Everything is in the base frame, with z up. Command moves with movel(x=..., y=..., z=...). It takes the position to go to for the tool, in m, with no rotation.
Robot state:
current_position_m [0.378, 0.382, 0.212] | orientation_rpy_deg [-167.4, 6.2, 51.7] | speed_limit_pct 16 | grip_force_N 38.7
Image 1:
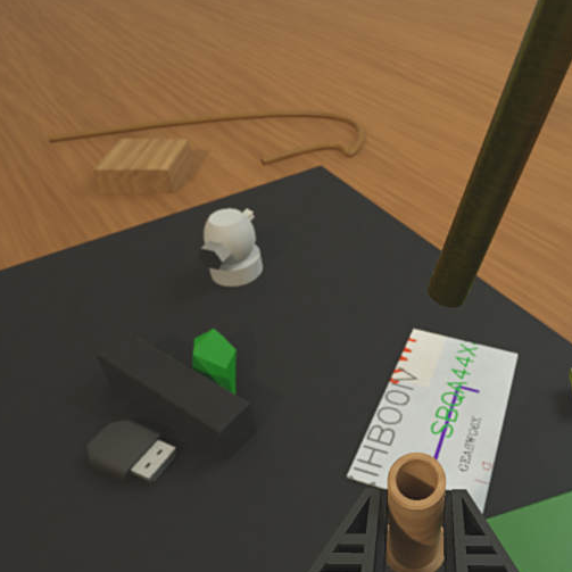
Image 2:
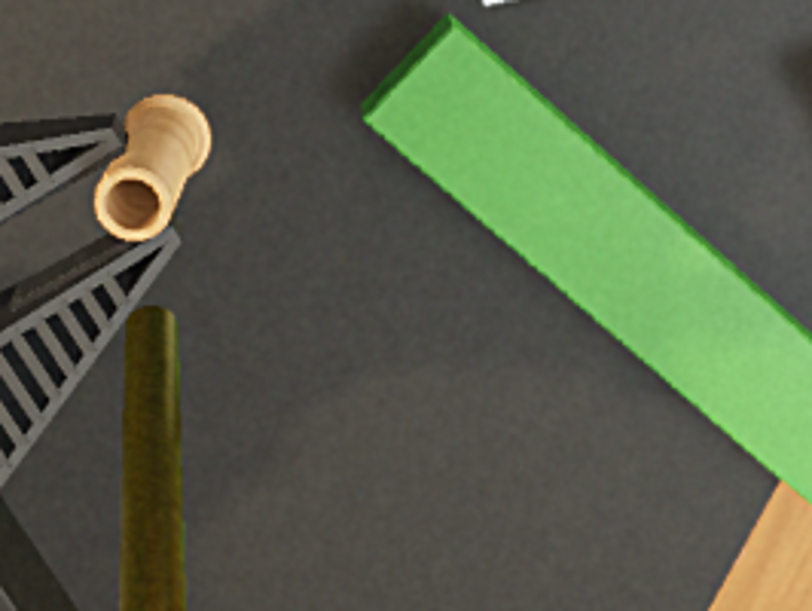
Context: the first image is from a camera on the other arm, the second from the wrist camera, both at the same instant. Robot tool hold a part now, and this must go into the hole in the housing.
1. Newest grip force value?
38.7 N
